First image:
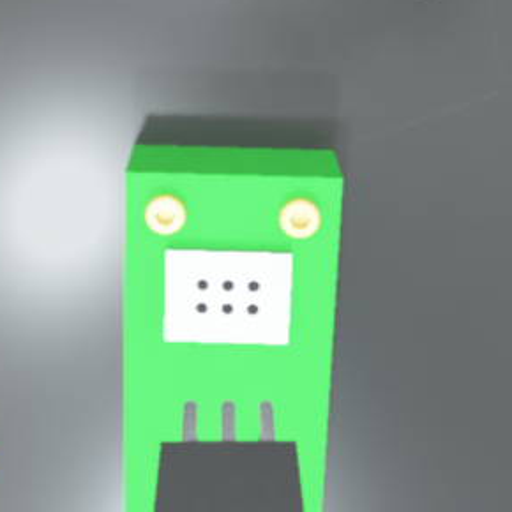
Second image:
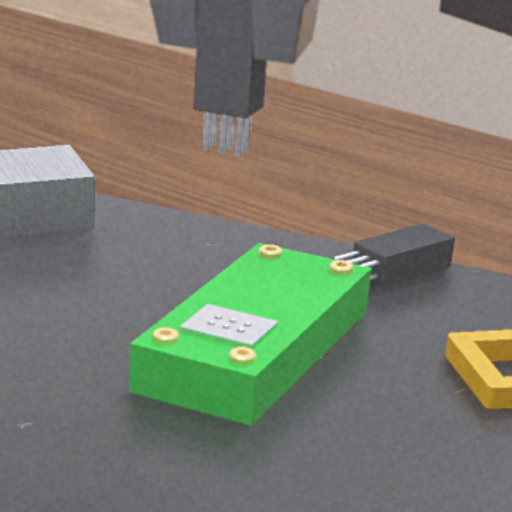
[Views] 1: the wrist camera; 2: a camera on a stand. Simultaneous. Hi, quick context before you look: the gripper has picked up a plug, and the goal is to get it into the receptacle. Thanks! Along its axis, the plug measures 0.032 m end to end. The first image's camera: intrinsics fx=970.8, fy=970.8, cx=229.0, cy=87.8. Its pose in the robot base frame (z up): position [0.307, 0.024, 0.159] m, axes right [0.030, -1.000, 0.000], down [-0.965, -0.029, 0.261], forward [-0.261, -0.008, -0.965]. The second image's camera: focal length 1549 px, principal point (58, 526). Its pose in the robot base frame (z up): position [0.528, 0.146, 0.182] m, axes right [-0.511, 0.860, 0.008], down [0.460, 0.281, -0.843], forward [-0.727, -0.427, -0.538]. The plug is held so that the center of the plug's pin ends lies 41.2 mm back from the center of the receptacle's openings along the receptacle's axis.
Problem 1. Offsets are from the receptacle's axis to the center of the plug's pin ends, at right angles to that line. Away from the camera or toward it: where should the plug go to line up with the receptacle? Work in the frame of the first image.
Away from it
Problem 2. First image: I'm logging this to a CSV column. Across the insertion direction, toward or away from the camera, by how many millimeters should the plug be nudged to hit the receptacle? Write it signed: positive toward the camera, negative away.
-8.4
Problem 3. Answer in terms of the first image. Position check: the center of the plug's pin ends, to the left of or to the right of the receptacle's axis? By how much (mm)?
right, 0.1 mm
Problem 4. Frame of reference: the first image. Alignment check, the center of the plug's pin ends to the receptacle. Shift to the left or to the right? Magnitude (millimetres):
left, 0.1 mm
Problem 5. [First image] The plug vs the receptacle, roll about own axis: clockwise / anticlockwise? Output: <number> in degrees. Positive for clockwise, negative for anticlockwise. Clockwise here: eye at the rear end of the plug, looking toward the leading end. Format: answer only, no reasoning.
-2
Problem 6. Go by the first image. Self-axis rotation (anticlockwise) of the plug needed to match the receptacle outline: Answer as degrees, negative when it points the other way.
-2
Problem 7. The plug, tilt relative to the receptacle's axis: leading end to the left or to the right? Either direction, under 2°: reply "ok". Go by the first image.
ok
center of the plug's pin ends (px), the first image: (228, 422)
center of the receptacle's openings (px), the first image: (227, 297)
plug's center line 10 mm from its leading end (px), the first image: (228, 493)
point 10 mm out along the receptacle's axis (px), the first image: (227, 334)
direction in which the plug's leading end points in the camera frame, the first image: [0.00, -0.26, 0.96]
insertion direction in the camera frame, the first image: [0.00, -0.26, 0.97]
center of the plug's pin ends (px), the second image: (225, 149)
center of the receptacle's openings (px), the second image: (229, 323)
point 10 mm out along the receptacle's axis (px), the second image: (232, 281)
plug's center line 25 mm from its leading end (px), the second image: (233, 21)
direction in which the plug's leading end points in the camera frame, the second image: [0.00, 0.84, 0.54]
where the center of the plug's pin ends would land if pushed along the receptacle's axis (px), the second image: (212, 338)
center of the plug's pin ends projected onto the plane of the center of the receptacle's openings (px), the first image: (228, 241)
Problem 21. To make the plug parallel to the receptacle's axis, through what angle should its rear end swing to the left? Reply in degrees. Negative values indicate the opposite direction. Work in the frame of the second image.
0
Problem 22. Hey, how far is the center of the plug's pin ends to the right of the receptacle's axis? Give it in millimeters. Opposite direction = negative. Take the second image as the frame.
-3.3
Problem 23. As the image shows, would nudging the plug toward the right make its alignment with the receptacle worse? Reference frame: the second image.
No
